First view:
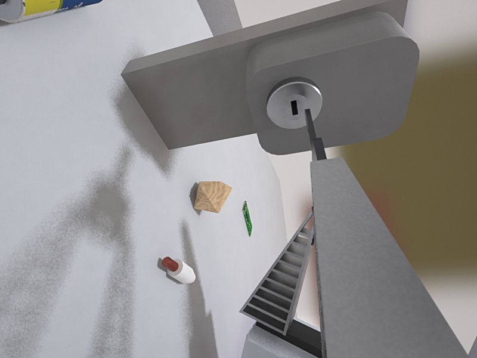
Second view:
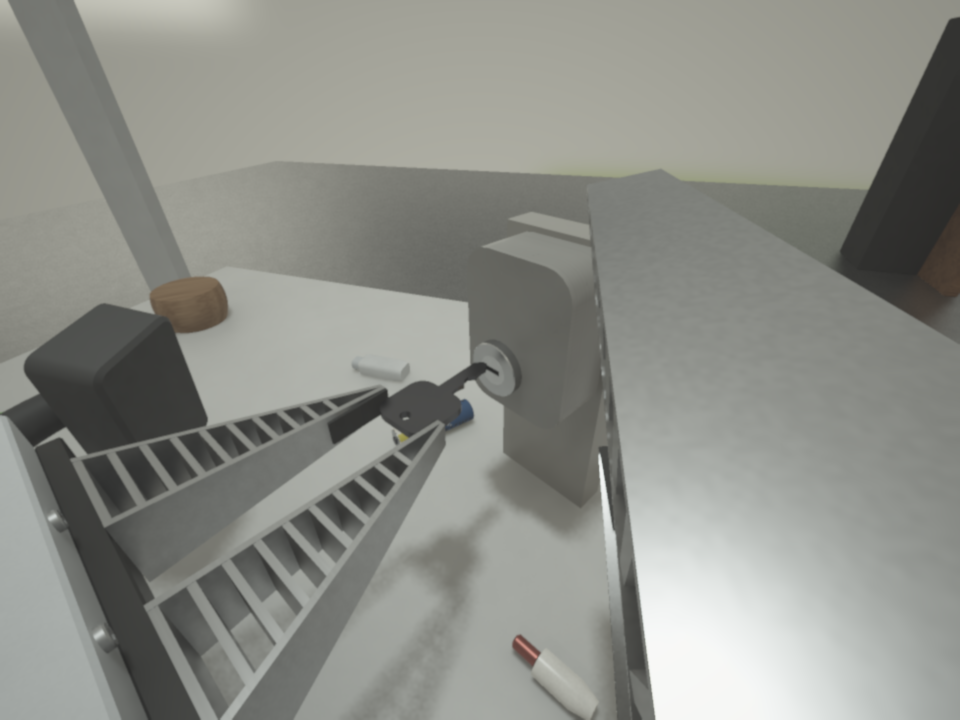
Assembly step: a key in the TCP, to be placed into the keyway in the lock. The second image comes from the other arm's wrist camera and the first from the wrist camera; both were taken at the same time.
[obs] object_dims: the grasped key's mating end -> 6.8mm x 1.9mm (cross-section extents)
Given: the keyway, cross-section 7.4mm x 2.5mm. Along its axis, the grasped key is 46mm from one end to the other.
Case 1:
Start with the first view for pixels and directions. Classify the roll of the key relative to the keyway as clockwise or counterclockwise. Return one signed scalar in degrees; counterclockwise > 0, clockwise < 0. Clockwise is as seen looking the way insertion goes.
-1

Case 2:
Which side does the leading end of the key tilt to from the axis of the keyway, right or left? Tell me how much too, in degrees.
0 degrees

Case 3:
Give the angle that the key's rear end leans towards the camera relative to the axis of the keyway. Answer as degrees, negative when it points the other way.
-6

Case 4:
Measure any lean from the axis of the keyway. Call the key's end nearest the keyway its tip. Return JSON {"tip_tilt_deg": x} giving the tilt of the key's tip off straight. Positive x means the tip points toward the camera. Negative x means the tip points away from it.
{"tip_tilt_deg": 6}

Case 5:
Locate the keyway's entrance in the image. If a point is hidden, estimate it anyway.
(294, 107)

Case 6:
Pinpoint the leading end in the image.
(306, 110)

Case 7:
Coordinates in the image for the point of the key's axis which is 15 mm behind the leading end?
(312, 136)

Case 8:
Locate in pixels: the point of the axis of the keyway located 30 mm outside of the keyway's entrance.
(302, 157)

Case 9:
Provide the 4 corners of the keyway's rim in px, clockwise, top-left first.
(290, 101), (296, 99), (298, 114), (292, 115)

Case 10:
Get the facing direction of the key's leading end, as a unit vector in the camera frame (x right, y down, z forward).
[0.00, -0.82, 0.57]

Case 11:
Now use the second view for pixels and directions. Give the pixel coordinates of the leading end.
(485, 364)

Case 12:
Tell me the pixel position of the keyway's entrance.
(492, 370)

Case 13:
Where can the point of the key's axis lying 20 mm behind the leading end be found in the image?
(450, 388)

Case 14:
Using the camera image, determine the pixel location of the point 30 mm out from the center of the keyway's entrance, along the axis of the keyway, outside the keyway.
(434, 404)

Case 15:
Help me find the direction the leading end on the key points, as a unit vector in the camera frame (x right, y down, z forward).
[0.64, -0.42, 0.64]

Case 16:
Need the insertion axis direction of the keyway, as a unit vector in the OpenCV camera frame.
[0.72, -0.40, 0.57]

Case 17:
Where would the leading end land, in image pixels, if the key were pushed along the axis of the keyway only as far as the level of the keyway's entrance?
(492, 360)

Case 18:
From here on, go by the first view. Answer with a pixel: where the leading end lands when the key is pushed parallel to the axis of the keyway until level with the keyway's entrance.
(305, 105)

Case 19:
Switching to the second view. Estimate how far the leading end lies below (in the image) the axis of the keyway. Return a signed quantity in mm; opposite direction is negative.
-4

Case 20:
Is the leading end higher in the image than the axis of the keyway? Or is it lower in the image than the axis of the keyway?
higher
